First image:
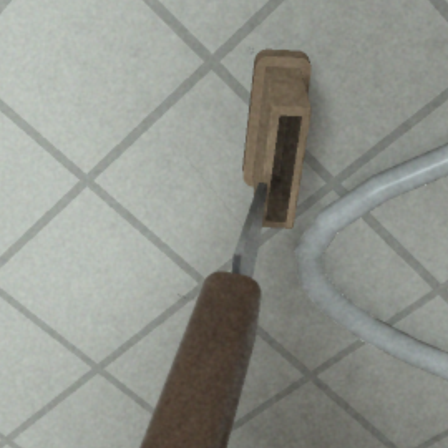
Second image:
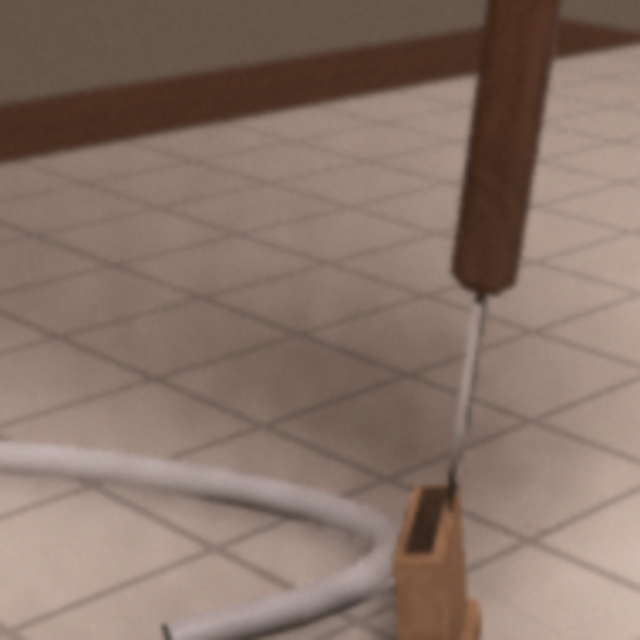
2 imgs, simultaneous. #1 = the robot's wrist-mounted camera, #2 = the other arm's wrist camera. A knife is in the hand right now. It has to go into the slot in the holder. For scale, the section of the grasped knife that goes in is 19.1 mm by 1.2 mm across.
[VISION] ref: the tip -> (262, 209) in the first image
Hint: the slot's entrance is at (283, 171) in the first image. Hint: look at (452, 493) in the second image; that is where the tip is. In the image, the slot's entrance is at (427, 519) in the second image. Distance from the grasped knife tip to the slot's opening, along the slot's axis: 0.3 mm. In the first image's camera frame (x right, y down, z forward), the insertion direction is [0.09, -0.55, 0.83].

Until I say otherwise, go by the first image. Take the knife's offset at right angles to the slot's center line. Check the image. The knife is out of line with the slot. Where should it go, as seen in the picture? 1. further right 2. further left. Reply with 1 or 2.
1
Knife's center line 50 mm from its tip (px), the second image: (500, 170)
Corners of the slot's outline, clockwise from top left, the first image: (279, 115), (302, 116), (286, 222), (265, 221)
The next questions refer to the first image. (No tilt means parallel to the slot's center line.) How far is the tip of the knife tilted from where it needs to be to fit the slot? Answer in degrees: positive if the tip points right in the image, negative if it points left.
+11°
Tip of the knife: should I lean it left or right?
Left.
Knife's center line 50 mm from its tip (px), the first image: (212, 365)
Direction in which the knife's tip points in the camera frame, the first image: [0.28, -0.52, 0.81]
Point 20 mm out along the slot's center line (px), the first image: (291, 223)
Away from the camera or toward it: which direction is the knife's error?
Away from the camera.
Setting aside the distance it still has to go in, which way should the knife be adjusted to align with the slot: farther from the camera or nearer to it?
Nearer
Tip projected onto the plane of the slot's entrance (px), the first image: (262, 209)
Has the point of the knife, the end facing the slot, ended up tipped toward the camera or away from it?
Away from it
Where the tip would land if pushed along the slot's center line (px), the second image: (452, 495)
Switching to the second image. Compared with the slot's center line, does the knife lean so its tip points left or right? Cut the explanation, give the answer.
Left
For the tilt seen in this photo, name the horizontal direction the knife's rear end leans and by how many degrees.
Right, 11°
